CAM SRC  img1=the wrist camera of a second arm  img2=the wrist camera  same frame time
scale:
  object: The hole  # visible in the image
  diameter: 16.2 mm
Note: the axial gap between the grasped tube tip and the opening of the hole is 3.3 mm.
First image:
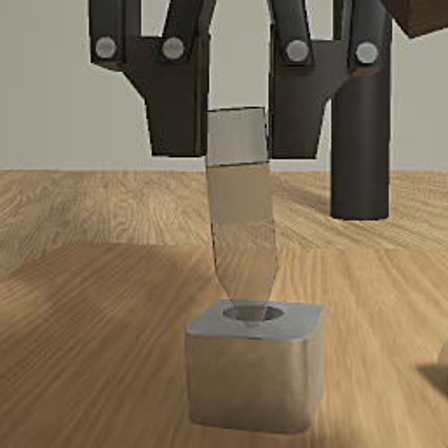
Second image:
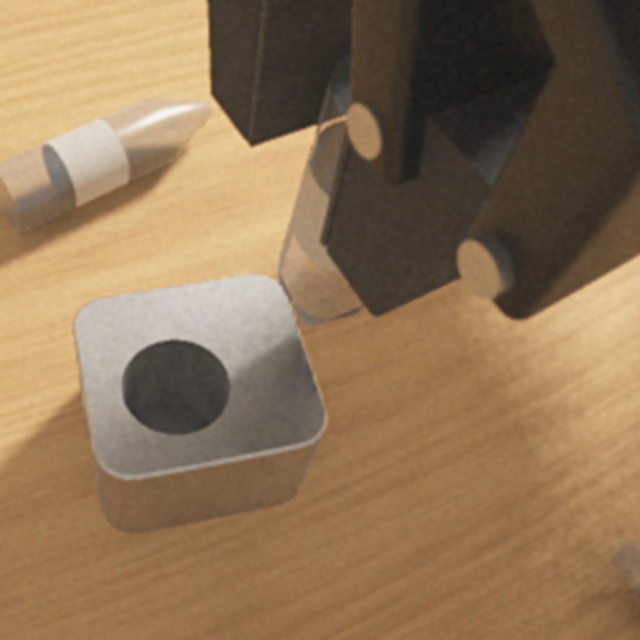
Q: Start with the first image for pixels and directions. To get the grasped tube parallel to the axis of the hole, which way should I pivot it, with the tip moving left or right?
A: Left
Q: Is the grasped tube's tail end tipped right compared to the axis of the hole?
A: No
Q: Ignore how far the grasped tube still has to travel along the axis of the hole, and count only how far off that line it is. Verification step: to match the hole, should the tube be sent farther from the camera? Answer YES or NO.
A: YES
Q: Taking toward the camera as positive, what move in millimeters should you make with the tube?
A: -23.0 mm
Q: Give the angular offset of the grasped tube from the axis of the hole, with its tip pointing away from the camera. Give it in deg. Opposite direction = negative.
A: -1
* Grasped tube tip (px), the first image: (253, 325)
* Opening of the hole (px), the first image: (253, 312)
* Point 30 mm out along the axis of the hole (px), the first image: (252, 200)
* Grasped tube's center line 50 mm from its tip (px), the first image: (233, 109)
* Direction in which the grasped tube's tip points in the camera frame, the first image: [0.08, 1.00, 0.01]
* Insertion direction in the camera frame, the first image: [-0.02, 1.00, 0.01]
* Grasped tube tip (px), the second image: (310, 316)
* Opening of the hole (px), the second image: (175, 385)
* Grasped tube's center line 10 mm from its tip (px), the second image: (323, 283)
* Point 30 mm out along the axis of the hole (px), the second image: (183, 265)
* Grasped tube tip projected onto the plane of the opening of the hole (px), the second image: (306, 327)
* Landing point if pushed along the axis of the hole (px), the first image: (253, 339)
